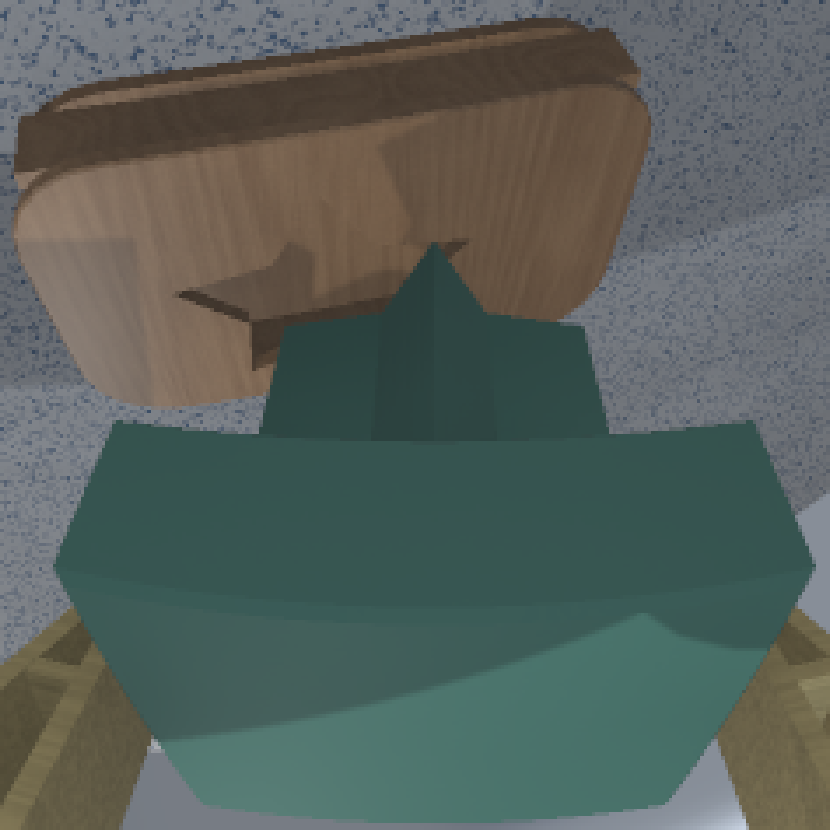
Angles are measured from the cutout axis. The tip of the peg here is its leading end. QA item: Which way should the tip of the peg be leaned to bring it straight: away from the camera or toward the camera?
The tip should be leaned 23° toward the camera.
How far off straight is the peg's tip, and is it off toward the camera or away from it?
23°, away from the camera
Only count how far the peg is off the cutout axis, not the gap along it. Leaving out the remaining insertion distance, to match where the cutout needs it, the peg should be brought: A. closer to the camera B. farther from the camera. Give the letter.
A
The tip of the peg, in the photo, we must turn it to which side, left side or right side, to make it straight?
left
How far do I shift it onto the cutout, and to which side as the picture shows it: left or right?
12.2 mm to the left
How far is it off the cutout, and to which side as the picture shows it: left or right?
12.2 mm to the right
